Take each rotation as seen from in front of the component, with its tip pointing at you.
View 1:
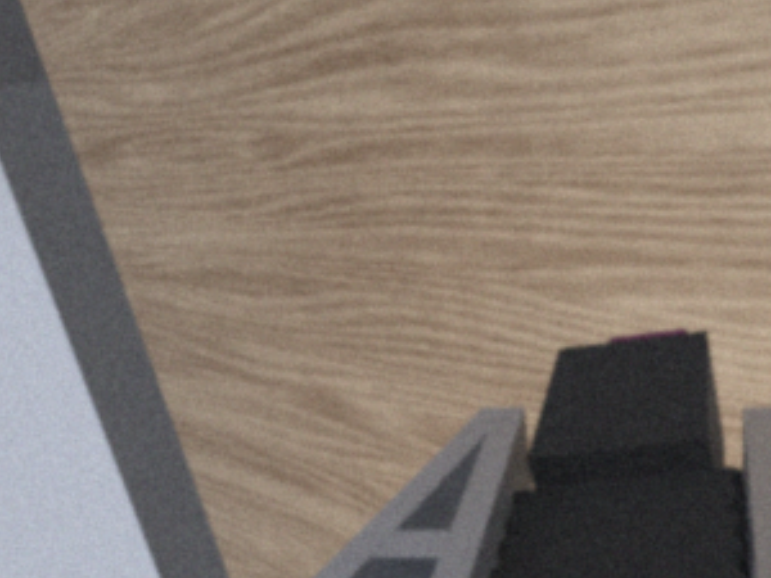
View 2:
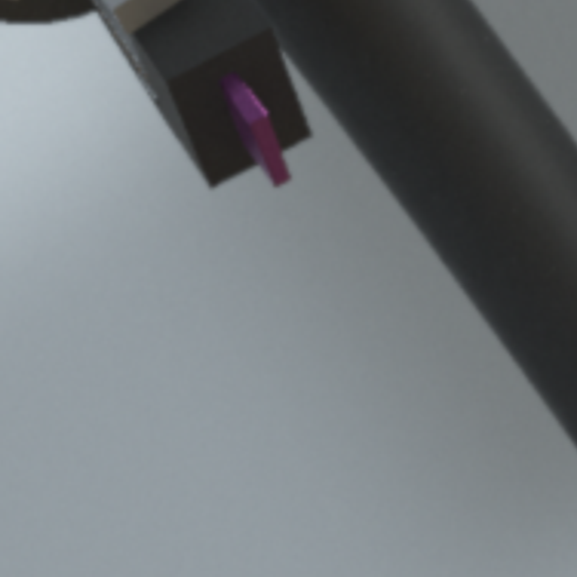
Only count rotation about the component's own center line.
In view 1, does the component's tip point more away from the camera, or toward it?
away
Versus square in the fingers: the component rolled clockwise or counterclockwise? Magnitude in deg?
clockwise, 7.9 deg
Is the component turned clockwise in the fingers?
yes
